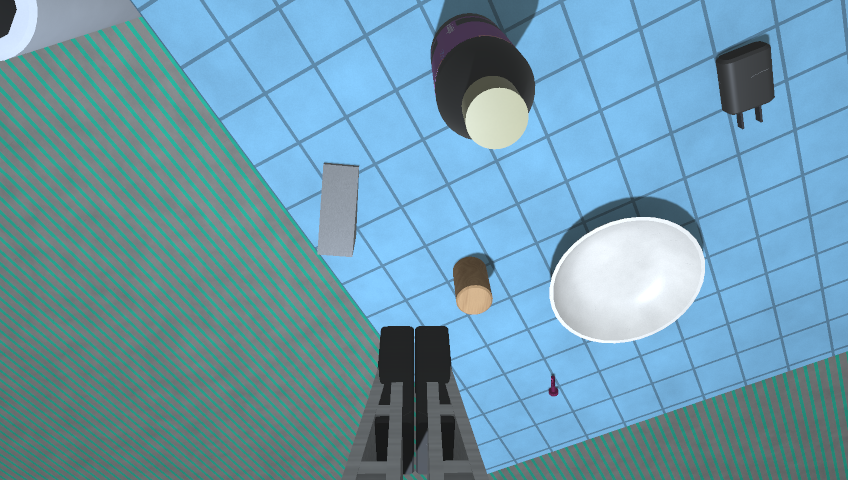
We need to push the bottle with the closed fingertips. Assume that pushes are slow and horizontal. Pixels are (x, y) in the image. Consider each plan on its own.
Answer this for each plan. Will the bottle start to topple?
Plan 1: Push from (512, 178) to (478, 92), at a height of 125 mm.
Yes
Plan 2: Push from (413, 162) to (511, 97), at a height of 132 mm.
Yes
